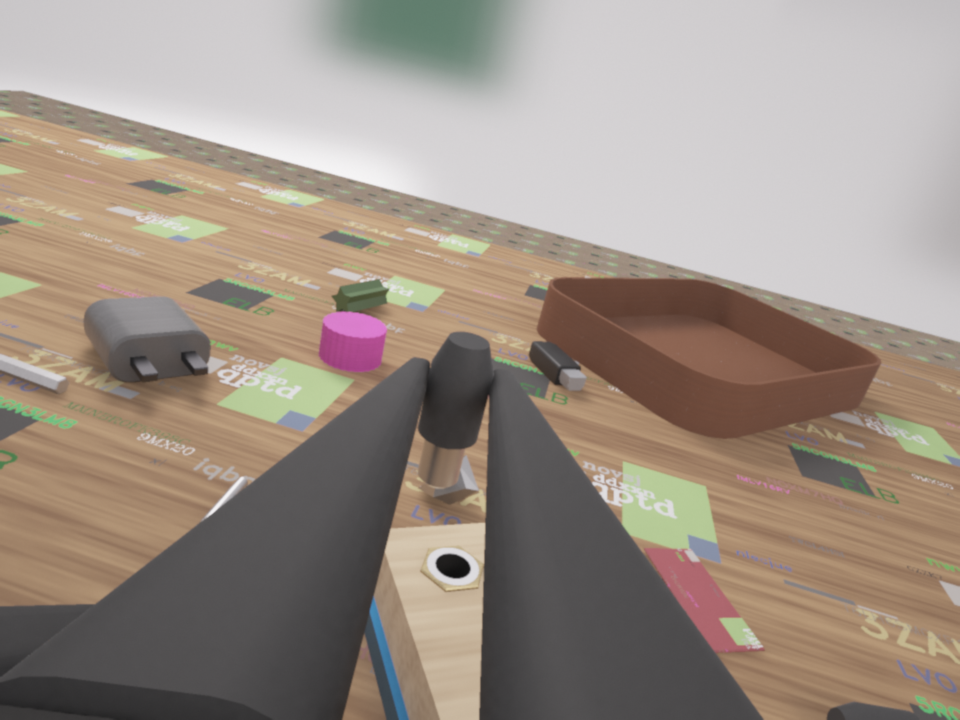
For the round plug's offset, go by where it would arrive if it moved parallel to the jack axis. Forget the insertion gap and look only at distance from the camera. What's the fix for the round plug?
Move it away from the camera.
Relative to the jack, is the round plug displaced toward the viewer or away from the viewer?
Toward the viewer
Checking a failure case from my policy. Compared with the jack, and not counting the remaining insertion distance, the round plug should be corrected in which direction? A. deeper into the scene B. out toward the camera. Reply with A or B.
A
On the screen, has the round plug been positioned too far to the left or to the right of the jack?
It has been positioned too far to the left.
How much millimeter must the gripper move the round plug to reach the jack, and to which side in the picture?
9.9 mm to the right
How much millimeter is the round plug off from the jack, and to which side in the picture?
9.9 mm to the left
